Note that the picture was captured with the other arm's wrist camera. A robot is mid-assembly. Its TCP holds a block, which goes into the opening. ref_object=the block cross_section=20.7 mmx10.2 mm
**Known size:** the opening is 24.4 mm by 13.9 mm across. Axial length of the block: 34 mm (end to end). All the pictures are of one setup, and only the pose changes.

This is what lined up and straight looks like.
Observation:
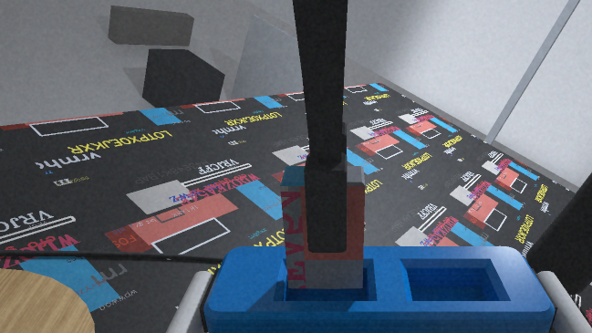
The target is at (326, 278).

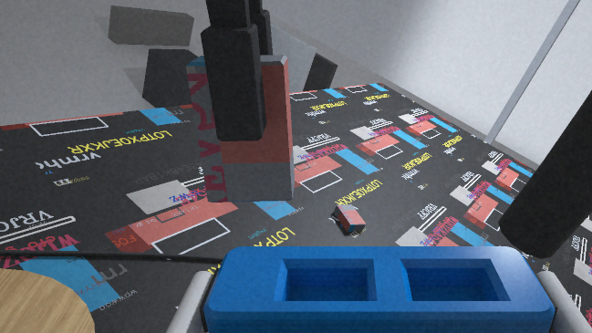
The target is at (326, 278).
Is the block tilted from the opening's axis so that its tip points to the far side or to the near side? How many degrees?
Near side, 2.3 degrees
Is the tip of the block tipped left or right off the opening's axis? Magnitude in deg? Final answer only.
Left, 0.3 degrees
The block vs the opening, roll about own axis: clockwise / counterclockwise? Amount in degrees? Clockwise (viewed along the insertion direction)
Counterclockwise, 2.8 degrees
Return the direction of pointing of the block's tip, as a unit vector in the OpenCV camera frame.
[0.00, 0.91, 0.42]

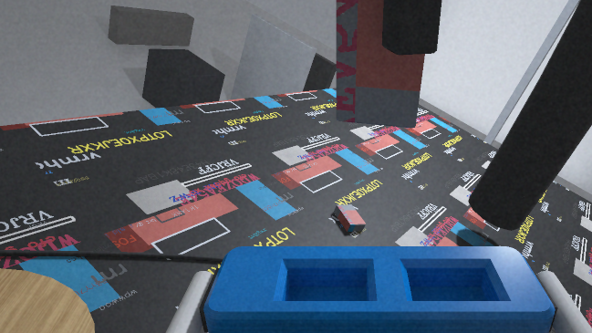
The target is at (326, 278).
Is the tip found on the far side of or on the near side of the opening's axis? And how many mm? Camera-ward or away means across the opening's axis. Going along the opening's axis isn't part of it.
Far side, 14 mm
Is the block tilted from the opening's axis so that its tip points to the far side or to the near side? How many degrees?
Far side, 9.8 degrees
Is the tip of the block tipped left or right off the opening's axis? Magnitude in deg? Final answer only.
Left, 0.8 degrees
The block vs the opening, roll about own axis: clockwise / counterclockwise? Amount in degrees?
Clockwise, 9.5 degrees
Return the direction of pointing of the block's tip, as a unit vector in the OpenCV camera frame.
[-0.01, 0.80, 0.60]

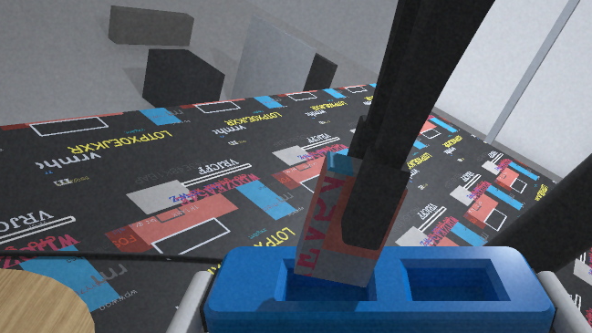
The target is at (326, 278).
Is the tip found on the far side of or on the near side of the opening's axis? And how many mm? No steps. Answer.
0 mm
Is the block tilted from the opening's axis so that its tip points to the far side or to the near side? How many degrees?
Far side, 1.0 degrees
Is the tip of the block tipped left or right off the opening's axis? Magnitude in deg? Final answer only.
Left, 17.1 degrees
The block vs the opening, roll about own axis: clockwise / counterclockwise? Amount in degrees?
Counterclockwise, 3.1 degrees
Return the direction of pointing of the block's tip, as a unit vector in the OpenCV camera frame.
[-0.30, 0.85, 0.43]

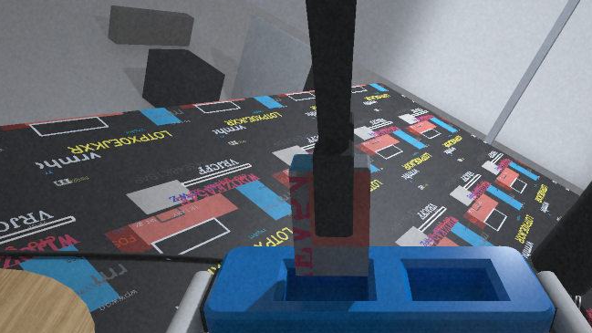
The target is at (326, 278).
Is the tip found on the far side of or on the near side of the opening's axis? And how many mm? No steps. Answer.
Far side, 3 mm
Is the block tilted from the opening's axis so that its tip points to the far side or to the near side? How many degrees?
Near side, 2.0 degrees
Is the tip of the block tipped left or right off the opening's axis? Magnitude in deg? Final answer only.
Right, 0.2 degrees
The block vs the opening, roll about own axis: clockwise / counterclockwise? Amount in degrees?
Clockwise, 1.0 degrees
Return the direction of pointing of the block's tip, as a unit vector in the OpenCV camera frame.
[0.00, 0.91, 0.42]
